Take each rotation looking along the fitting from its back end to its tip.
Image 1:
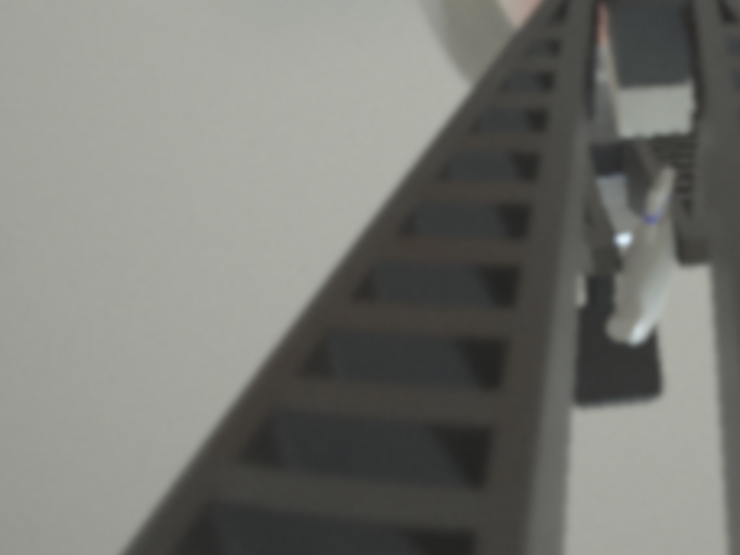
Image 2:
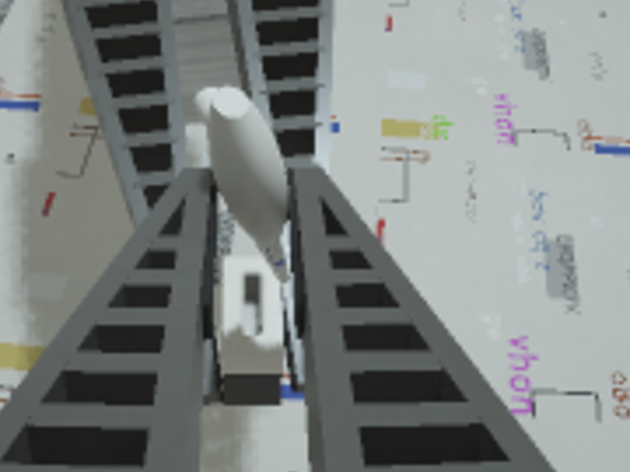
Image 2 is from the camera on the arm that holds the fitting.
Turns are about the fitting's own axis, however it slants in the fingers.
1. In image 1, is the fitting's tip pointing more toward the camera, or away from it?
Toward

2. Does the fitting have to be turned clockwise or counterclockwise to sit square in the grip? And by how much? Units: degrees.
24° clockwise

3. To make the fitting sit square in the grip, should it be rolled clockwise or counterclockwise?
Clockwise
